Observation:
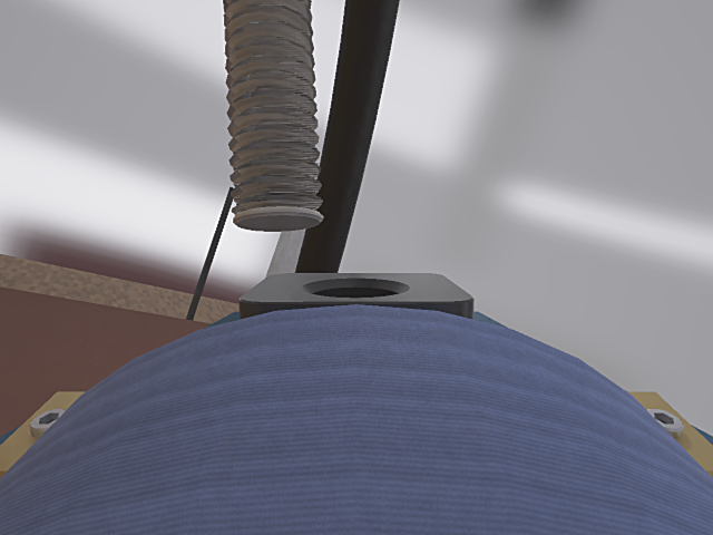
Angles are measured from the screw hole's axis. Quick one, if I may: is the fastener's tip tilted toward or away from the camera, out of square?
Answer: Toward
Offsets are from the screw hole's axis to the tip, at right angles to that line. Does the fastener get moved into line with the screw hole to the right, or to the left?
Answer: right
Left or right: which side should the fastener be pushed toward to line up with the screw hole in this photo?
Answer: right
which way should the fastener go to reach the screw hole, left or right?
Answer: right
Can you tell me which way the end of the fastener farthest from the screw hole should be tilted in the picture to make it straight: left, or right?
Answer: Right
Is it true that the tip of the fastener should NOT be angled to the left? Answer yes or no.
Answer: no
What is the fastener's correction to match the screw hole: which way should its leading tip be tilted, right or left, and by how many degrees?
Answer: Left, 2 degrees
